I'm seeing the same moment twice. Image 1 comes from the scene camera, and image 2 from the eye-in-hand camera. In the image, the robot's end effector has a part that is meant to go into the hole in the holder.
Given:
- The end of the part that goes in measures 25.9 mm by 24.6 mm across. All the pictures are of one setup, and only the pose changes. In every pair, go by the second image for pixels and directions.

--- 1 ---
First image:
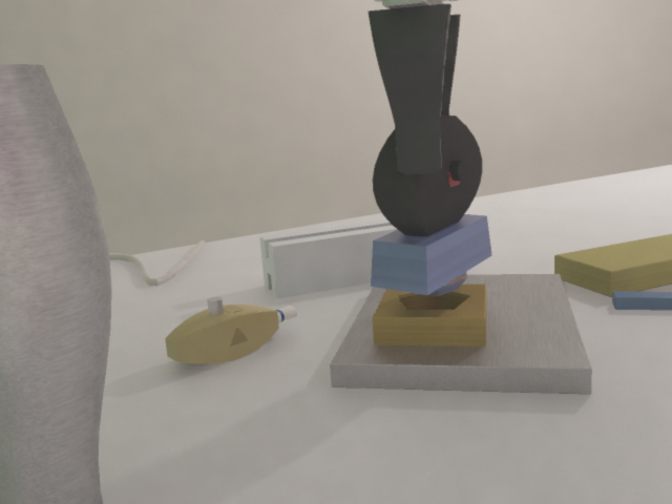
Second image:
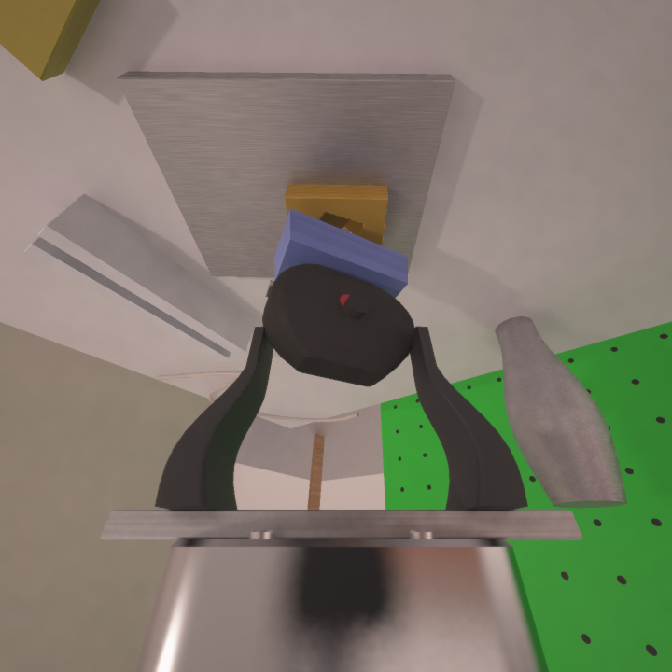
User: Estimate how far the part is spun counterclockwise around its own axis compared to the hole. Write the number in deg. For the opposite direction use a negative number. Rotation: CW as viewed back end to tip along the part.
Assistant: -25

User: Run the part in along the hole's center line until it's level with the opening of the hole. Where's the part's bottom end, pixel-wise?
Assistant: [341, 239]

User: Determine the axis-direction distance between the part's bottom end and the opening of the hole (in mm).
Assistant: 5.6

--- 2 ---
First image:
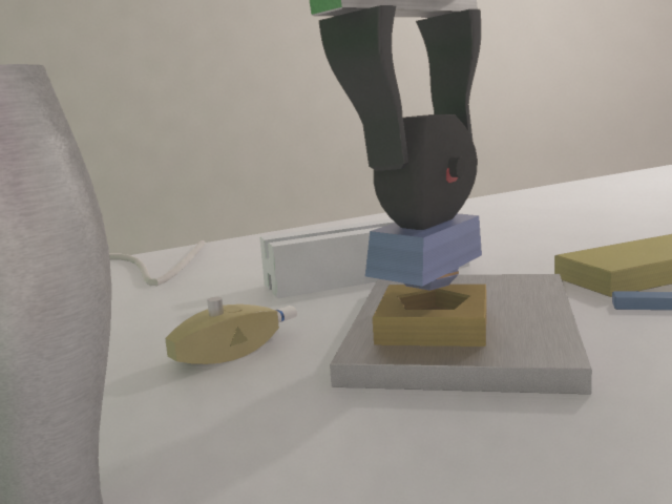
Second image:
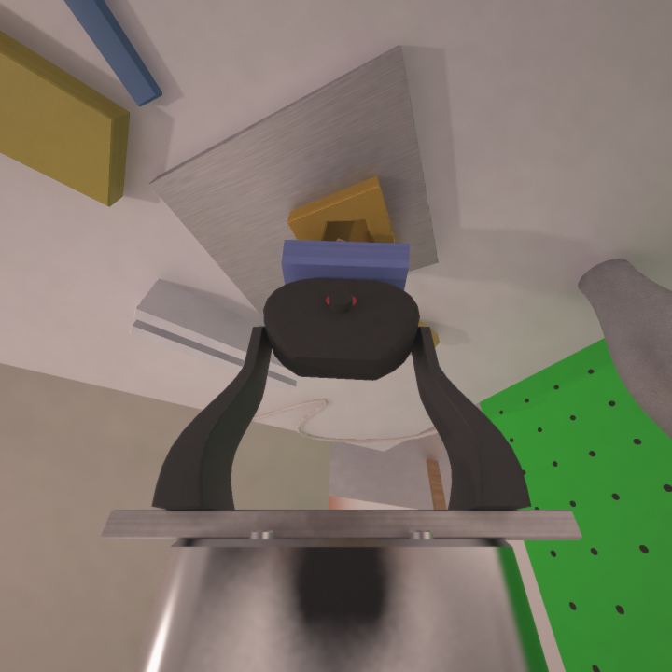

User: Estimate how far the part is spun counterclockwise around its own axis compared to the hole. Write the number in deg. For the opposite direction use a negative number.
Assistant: -22

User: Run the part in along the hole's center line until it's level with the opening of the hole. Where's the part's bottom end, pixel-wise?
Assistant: [347, 250]

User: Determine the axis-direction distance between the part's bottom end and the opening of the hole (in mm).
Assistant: 6.6
